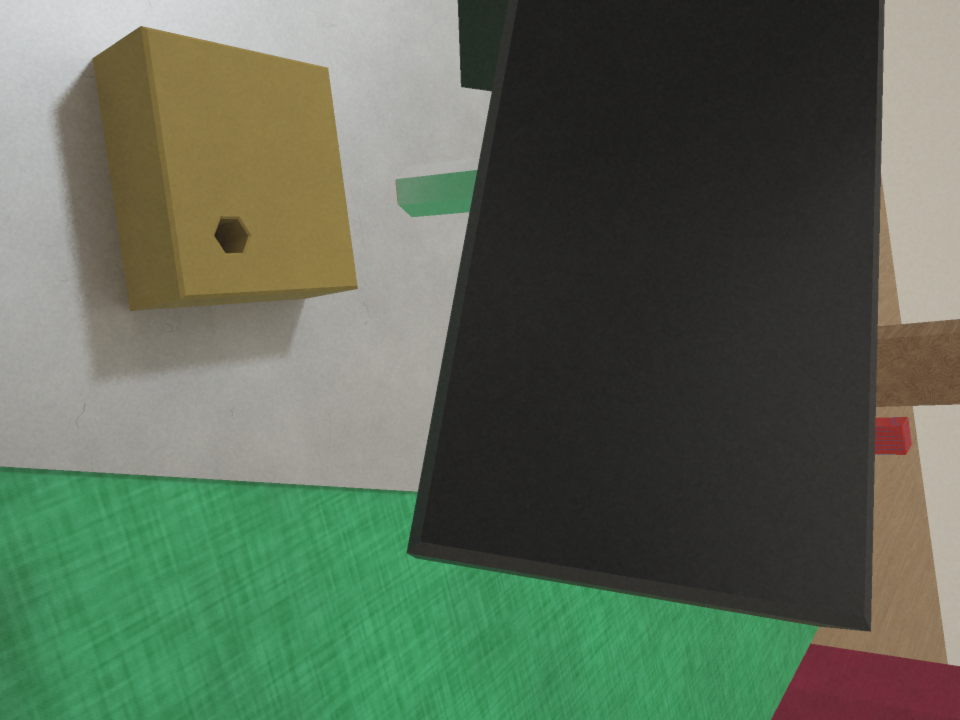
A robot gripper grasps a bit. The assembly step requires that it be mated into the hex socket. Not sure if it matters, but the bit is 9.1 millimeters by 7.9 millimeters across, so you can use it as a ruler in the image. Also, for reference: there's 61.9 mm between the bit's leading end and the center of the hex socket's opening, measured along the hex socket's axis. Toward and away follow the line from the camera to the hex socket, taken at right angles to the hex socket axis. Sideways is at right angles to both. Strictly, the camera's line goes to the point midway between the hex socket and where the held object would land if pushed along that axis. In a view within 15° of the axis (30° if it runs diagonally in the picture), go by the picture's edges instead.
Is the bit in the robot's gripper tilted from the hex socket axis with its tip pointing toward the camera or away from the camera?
Toward
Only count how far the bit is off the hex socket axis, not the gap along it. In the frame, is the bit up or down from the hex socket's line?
It's down from the line in the frame.
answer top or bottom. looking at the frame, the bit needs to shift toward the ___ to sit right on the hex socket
top
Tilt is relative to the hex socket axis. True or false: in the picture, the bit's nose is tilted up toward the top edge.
True
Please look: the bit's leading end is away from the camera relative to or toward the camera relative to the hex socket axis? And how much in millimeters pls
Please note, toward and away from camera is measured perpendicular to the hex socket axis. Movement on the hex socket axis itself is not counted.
Toward, 5 mm
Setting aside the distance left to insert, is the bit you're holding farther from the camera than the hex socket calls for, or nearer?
Nearer
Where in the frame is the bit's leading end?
(406, 192)
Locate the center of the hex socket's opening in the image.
(232, 235)
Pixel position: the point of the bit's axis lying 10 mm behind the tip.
(454, 187)
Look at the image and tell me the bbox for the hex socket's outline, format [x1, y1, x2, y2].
[216, 218, 248, 252]
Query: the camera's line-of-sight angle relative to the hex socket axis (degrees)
36°
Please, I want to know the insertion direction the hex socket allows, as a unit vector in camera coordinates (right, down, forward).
[-0.77, 0.07, 0.63]
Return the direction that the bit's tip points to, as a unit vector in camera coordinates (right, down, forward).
[-0.88, -0.01, 0.47]
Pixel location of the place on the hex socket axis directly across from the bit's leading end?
(422, 179)
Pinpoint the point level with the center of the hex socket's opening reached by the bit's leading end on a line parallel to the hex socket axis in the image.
(216, 246)
